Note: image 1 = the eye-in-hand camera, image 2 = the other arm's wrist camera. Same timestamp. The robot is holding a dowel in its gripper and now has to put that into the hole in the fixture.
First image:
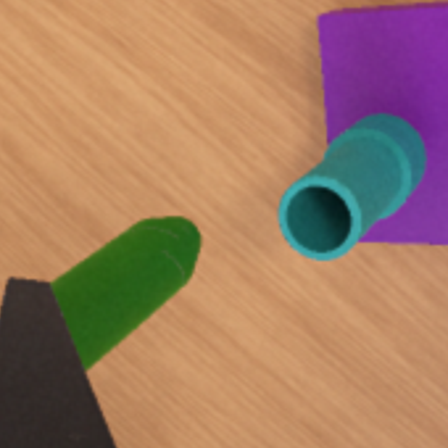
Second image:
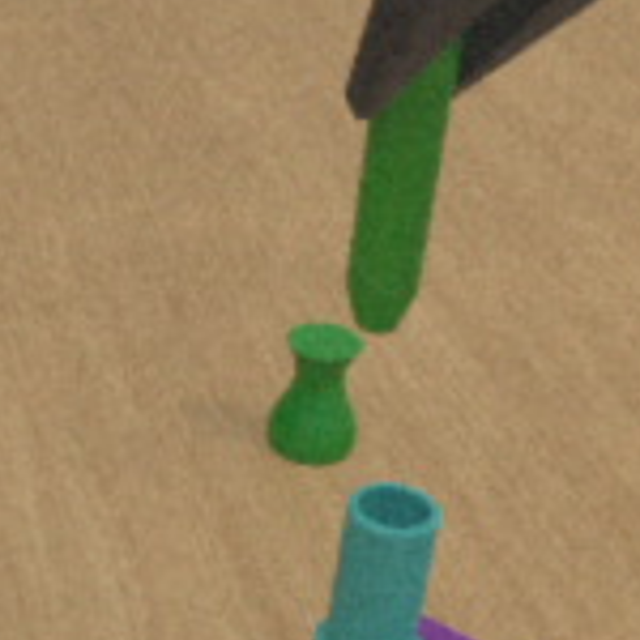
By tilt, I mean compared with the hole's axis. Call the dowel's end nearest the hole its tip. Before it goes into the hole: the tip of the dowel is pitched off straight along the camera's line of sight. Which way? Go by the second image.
Away from the lens

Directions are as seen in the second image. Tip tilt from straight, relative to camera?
3° away from the camera.

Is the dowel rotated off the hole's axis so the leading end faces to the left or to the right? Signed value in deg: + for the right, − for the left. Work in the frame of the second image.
1

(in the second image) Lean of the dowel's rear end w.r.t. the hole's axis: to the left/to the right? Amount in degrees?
left, 1°

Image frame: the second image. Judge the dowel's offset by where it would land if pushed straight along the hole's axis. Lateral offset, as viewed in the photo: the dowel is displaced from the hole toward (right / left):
Left

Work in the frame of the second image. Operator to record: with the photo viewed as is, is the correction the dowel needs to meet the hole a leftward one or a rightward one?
Rightward

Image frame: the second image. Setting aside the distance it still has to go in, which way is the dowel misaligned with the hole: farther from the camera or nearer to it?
Farther

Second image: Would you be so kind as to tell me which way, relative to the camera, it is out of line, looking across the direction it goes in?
Away from the camera

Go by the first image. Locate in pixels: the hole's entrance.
[318, 219]

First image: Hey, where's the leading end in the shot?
[180, 237]

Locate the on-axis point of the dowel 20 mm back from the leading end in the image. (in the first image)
[118, 287]

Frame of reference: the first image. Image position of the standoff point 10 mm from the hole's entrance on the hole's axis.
[299, 236]

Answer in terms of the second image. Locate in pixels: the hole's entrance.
[394, 507]

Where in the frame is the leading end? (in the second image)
[376, 322]

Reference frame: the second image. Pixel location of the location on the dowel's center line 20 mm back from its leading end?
[392, 218]

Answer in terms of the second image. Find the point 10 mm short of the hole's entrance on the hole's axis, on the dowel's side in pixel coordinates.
[403, 459]

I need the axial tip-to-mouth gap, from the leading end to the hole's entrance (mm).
30 mm

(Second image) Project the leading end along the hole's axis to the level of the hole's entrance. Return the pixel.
[351, 466]

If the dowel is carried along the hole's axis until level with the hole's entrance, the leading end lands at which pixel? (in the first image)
[253, 188]

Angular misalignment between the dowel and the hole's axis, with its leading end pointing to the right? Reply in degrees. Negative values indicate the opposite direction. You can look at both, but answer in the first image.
-1

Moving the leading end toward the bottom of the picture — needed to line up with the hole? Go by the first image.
yes

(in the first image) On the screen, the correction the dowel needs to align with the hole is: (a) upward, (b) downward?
(b) downward
